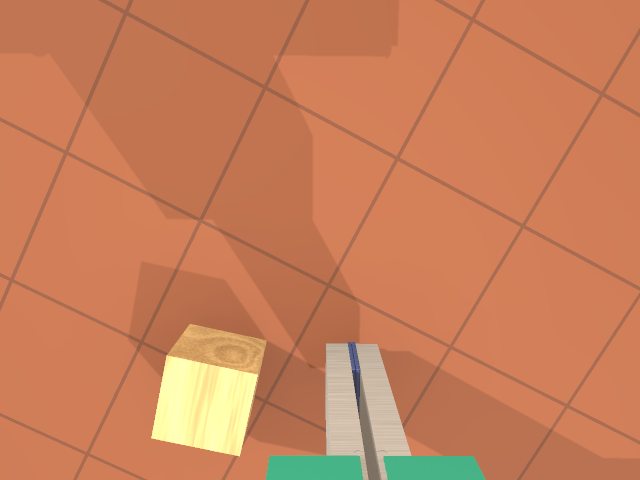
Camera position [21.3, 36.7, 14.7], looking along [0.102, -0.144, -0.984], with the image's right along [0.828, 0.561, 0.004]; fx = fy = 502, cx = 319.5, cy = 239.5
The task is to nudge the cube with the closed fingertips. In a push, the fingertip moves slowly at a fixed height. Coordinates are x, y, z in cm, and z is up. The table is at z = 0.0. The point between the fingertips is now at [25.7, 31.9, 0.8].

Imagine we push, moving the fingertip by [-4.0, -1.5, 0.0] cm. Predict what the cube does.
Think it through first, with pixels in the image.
The push goes from [350, 372] to [208, 340].
In the image, it goes mostly left.
The center of mass is at [213, 385]. Projected to the push's height, it's at [215, 380].
The push's line passes above the center of mass.
Pushing left, above the center of mass, turns it counterclockwise.
Answer: It slides, and turns counterclockwise by about 40° (seen from above).

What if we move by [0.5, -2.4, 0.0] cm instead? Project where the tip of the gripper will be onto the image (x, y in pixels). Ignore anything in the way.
[317, 443]

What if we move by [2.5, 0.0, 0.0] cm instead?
[418, 416]
